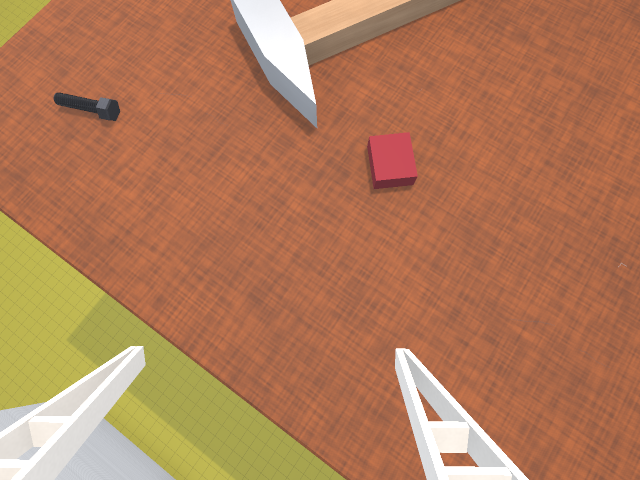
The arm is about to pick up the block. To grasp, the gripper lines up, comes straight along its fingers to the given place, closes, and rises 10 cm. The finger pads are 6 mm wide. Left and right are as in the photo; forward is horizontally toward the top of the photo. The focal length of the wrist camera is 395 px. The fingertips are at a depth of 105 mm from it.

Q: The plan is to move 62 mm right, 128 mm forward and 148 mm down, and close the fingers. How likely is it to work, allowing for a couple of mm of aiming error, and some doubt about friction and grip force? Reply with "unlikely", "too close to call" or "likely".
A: too close to call
